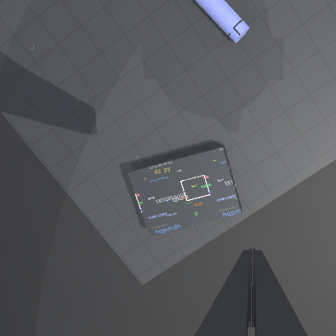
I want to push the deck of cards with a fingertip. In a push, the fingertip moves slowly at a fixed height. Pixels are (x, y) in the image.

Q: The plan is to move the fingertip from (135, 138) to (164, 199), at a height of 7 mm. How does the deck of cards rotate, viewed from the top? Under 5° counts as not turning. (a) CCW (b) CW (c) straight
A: a

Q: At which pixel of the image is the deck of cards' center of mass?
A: (187, 191)

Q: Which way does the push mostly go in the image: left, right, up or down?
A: down
